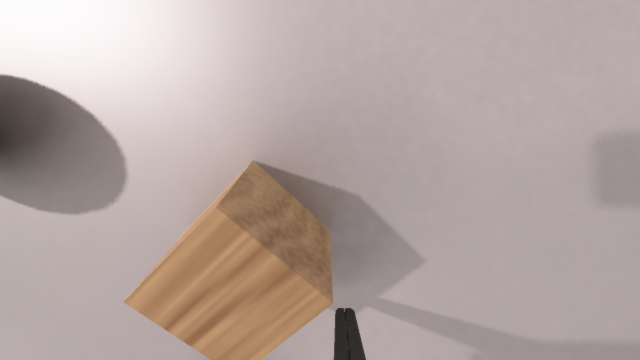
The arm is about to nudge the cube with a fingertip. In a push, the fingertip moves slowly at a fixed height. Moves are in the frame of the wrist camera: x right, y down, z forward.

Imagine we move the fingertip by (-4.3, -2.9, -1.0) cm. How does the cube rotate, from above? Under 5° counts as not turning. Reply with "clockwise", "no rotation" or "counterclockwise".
clockwise

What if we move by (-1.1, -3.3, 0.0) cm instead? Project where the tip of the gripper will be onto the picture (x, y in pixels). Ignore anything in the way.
(319, 233)

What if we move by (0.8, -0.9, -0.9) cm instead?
(366, 298)

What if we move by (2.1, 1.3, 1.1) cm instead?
(388, 328)
